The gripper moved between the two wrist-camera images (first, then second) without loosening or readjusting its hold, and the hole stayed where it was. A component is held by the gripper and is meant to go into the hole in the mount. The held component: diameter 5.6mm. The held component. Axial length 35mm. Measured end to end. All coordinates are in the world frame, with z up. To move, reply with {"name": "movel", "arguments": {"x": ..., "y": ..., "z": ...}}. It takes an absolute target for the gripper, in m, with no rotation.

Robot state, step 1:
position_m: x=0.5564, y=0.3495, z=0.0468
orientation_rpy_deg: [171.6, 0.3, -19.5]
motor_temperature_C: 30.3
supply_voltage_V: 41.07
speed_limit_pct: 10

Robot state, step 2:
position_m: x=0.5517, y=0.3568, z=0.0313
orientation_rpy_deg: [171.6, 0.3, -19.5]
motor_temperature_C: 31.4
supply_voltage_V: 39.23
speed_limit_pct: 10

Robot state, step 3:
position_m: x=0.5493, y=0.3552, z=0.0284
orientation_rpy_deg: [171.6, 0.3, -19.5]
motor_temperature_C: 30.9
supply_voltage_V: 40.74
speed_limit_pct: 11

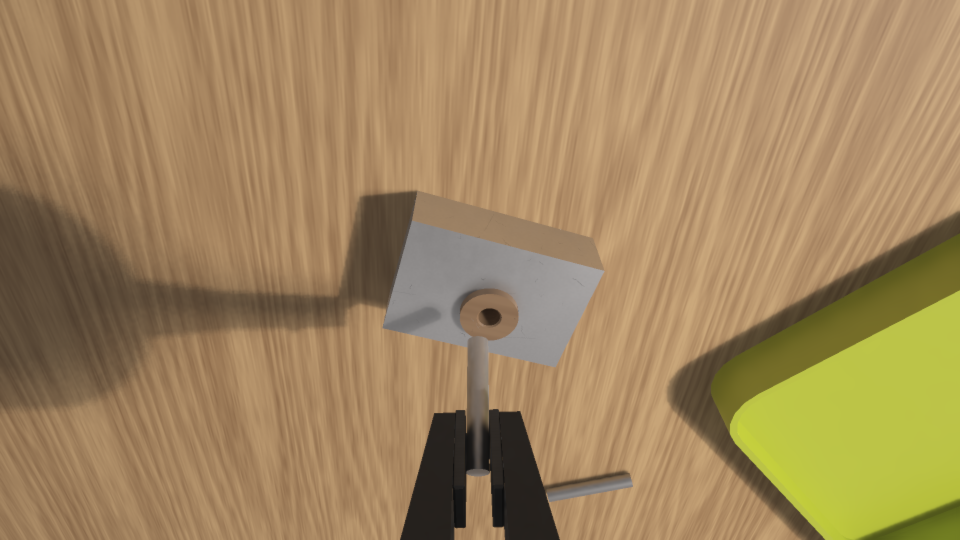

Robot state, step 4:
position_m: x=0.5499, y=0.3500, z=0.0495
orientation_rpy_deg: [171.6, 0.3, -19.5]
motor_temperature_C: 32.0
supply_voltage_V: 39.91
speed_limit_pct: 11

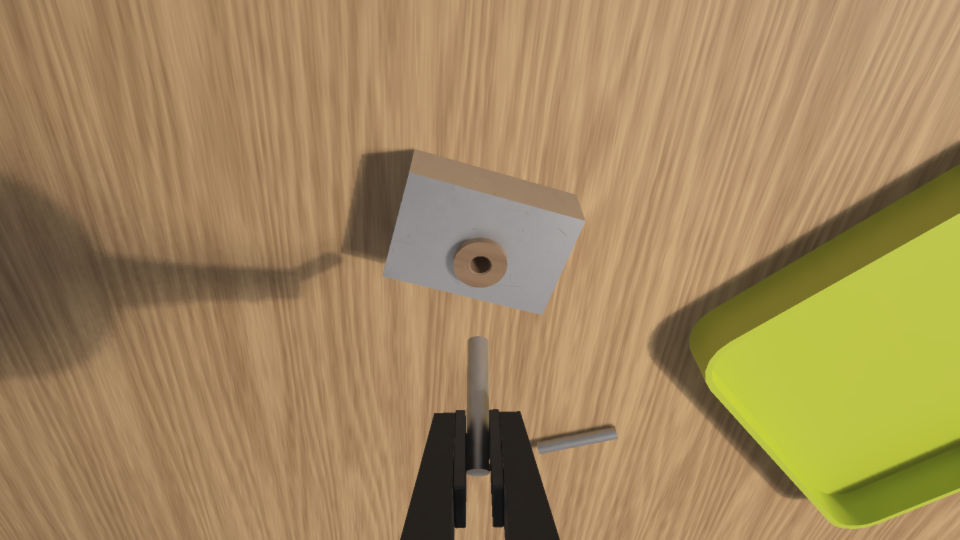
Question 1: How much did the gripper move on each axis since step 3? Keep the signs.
x=0.0006, y=-0.0052, z=0.0211

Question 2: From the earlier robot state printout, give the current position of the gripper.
x=0.5499, y=0.3500, z=0.0495

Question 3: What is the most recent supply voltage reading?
39.91 V
